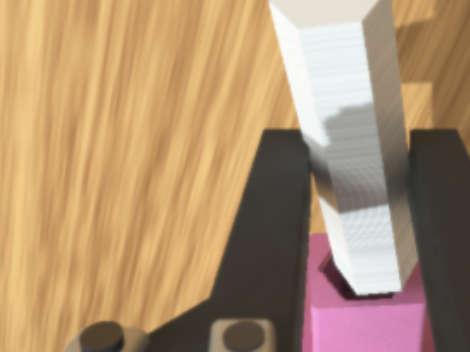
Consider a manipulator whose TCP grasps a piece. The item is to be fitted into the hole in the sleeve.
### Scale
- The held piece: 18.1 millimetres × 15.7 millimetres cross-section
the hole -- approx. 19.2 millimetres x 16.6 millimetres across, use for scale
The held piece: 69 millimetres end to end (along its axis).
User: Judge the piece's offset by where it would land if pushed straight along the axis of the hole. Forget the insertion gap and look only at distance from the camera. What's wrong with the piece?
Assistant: Too close to the camera.

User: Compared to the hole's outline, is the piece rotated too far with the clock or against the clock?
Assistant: with

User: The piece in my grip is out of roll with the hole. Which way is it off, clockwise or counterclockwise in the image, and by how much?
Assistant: Clockwise, by 3°.

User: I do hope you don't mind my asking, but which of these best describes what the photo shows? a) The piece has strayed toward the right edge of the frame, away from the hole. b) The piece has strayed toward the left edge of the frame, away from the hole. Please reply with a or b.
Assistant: a

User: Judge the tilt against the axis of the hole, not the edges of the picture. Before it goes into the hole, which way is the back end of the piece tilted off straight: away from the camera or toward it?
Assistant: The back end is tilted 8° toward the camera.

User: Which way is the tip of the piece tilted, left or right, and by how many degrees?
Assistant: Right, 7 degrees
